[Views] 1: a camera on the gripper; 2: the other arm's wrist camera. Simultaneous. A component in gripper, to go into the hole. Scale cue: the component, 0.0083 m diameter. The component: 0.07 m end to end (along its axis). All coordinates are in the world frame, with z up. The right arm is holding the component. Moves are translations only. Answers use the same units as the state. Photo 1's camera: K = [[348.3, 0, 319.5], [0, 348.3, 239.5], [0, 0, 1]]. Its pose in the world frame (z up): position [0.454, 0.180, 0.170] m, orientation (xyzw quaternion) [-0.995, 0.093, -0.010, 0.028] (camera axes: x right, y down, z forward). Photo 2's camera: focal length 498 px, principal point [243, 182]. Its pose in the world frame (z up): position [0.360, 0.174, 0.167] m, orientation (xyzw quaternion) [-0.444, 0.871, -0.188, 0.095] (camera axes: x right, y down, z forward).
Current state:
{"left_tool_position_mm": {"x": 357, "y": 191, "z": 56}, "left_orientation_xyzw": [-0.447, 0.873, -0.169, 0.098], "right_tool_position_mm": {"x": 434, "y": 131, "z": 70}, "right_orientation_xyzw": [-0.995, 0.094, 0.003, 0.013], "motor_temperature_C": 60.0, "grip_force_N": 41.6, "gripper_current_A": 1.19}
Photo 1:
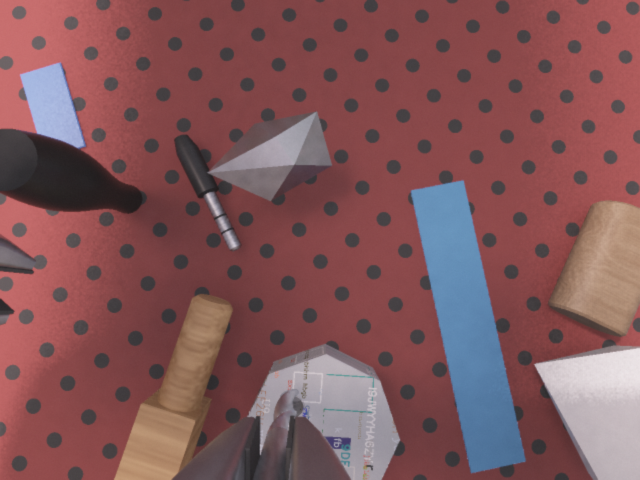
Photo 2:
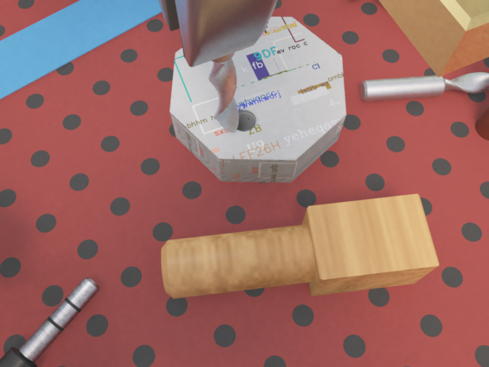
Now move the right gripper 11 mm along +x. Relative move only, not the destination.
{"x": 11, "y": 0, "z": 0}
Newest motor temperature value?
60.0 C
